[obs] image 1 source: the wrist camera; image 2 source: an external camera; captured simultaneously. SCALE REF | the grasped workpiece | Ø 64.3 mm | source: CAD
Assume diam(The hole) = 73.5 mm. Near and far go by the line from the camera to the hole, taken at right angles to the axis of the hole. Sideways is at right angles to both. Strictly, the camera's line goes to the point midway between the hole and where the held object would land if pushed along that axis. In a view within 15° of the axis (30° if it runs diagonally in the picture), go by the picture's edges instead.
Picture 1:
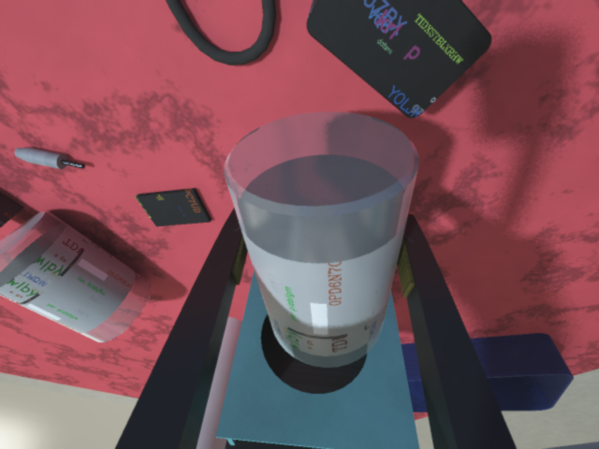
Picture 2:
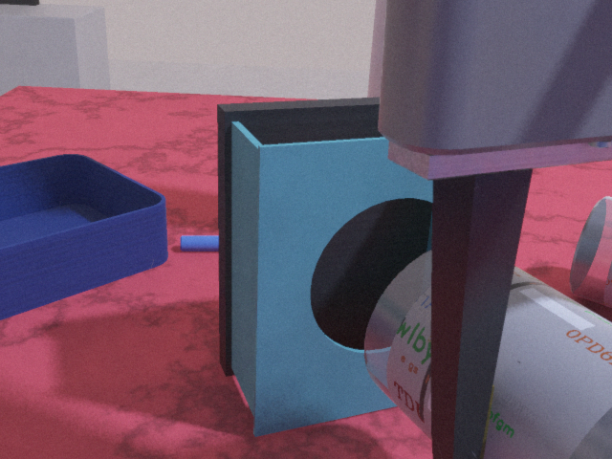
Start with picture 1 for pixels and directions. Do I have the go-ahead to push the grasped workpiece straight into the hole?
No. Swing the grasped workpiece's rear end 8.4° right, pivoting on its leading end. Move the grasped workpiece 3.5 mm left and 3.3 mm to the far side. Then slide it straight in.
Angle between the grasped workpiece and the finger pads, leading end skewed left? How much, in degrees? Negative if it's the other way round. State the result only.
-6.1
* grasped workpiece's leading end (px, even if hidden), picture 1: (325, 311)
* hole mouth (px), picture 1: (314, 334)
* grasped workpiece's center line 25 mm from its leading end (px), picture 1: (324, 286)
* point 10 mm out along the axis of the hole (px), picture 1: (316, 327)
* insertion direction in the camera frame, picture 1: [-0.06, 0.71, 0.70]
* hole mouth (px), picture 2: (391, 279)
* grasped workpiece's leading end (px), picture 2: (433, 319)
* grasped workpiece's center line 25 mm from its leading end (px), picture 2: (480, 355)
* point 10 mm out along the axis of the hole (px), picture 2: (402, 290)
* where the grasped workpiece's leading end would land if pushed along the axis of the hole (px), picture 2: (386, 271)
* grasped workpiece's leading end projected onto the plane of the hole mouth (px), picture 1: (318, 340)
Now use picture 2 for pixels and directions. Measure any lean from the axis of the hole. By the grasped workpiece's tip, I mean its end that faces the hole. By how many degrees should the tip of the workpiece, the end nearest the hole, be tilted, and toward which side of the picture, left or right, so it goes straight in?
5.7° to the right
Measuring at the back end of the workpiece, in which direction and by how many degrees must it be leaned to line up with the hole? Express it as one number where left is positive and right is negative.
+5.7°
